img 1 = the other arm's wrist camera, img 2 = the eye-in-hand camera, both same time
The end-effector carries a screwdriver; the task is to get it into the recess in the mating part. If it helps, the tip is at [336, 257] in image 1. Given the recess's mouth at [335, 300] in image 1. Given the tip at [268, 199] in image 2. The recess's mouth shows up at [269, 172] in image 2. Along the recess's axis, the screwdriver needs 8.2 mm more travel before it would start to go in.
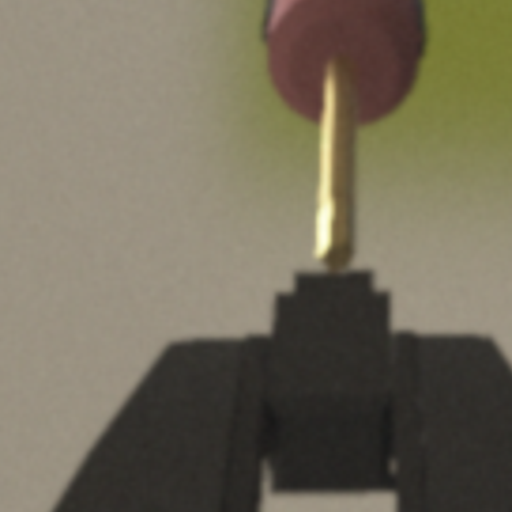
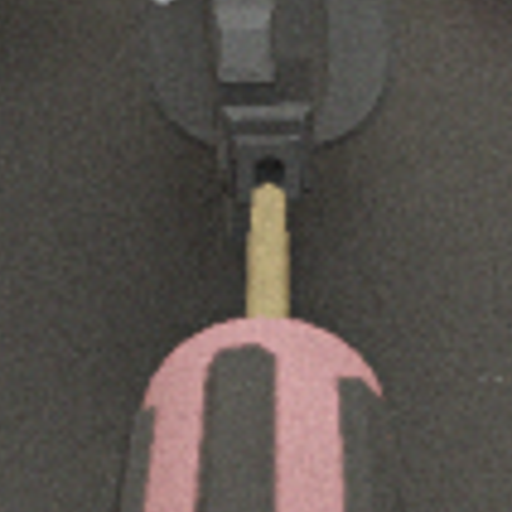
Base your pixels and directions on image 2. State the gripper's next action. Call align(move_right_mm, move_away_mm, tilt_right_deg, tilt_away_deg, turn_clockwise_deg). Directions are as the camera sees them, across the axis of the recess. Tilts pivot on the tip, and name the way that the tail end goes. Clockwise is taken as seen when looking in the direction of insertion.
align(0.0, 0.0, 0, 0, 0)
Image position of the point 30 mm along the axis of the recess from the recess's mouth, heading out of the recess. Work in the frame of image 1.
[340, 161]
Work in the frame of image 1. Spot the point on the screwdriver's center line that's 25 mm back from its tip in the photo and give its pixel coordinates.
[340, 148]
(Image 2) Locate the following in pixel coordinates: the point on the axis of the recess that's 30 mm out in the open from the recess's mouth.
[267, 283]
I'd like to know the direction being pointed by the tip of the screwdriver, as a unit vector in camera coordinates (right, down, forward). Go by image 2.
[-0.01, -0.40, 0.92]
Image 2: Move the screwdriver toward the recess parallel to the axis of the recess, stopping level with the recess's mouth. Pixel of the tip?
[269, 172]
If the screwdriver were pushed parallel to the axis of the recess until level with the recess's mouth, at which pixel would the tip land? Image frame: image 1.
[335, 300]
